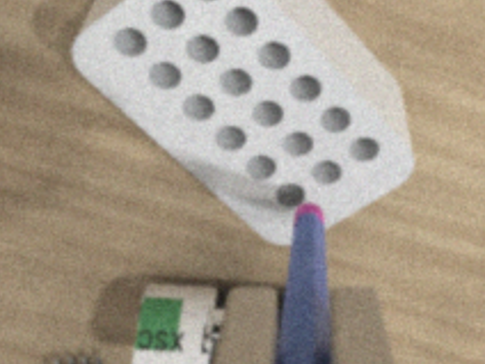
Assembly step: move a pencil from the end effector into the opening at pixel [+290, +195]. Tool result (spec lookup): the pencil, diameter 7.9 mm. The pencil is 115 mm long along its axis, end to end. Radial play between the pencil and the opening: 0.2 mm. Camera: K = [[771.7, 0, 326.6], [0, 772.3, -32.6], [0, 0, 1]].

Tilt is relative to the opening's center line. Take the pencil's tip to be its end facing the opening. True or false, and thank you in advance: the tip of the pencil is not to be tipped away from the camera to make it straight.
True
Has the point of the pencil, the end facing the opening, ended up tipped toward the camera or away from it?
Away from it
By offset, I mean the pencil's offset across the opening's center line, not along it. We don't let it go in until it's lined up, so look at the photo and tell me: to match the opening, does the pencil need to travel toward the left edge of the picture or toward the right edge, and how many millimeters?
Toward the left edge, 5 mm
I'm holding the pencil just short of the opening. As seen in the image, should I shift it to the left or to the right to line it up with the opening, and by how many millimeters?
To the left, 5 mm
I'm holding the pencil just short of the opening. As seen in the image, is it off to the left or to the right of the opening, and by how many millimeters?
To the right, 5 mm
